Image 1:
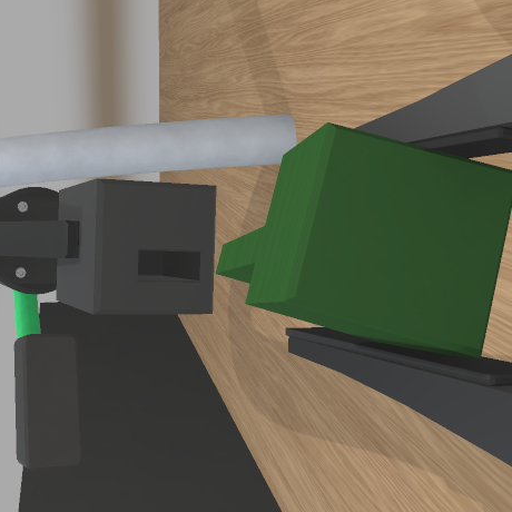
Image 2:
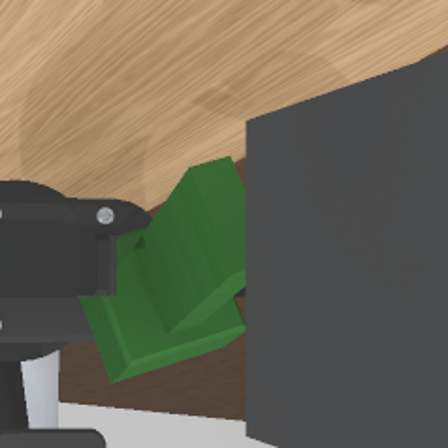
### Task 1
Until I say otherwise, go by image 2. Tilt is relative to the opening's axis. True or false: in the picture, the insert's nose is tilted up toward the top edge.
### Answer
True

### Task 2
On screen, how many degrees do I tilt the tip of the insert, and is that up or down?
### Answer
18°, down

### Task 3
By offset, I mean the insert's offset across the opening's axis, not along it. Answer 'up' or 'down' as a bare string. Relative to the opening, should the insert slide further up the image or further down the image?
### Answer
down

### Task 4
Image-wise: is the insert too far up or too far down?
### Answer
Too far up

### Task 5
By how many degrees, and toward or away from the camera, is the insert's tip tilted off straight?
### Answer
6 degrees, toward the camera.

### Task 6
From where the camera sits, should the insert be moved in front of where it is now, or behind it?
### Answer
in front

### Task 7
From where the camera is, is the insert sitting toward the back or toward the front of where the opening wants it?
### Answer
back
